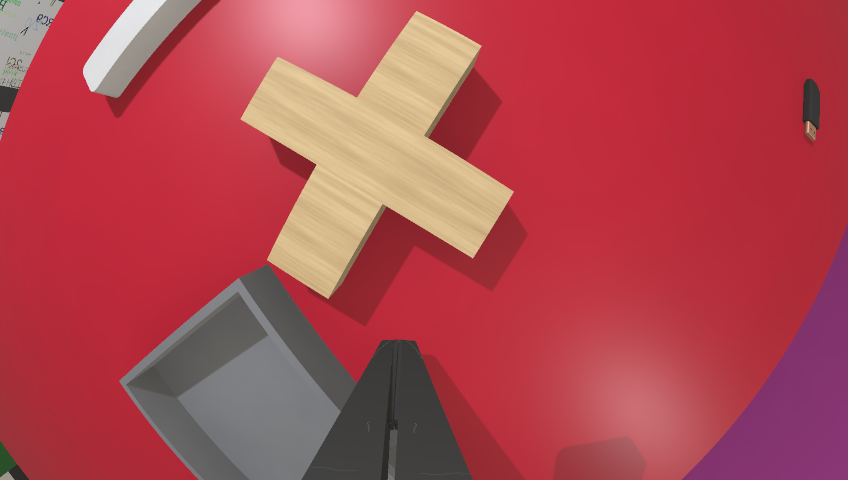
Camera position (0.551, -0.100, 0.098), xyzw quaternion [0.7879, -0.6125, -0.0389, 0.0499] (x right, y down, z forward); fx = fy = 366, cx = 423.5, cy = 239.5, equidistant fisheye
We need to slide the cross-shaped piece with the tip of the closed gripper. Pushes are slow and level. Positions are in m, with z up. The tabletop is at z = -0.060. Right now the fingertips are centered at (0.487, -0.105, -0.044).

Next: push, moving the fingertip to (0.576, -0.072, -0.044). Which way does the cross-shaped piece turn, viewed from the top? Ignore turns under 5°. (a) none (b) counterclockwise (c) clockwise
a
